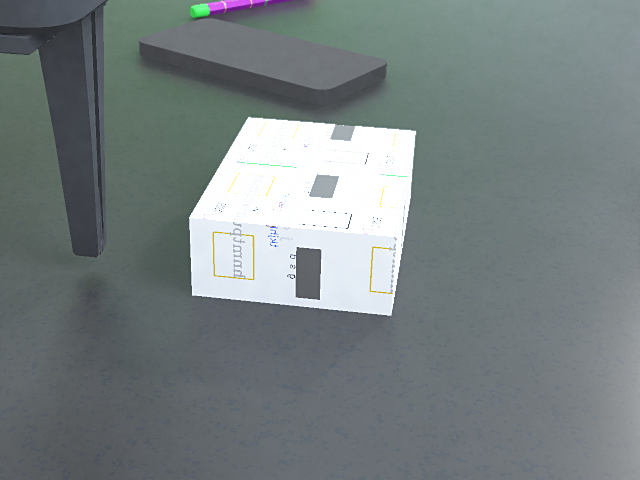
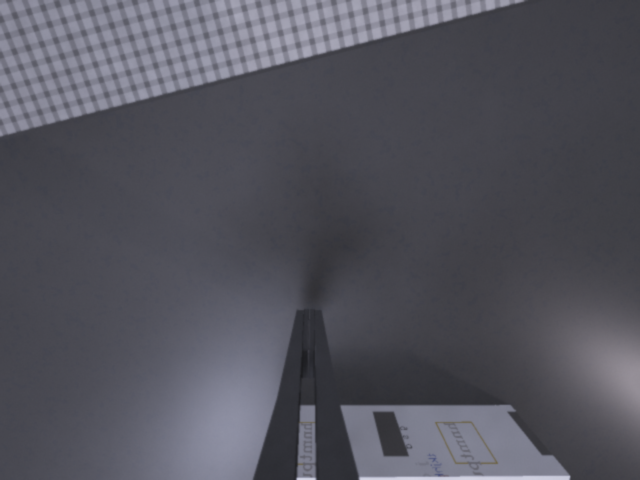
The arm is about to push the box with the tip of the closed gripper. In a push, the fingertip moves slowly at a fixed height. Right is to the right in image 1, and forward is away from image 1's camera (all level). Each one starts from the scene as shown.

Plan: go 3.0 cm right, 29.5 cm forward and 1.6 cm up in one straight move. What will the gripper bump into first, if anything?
Nothing

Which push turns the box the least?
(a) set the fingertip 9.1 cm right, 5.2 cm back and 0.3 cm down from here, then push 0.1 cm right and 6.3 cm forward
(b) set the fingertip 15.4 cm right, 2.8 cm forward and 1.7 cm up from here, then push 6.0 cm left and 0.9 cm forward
(a)

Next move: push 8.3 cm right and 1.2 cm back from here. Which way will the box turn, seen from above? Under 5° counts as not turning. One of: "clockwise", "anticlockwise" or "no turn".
anticlockwise

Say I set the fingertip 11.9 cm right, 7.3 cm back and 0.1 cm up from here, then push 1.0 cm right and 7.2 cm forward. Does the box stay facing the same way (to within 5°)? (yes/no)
no

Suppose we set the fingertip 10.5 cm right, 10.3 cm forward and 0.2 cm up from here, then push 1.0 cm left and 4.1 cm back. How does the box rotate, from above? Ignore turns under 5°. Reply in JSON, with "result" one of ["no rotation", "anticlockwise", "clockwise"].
{"result": "no rotation"}

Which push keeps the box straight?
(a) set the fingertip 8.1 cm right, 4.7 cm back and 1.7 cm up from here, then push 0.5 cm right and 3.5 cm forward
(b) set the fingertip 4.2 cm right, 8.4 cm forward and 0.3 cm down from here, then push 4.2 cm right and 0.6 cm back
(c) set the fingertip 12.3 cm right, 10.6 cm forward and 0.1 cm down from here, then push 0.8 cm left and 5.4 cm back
(a)
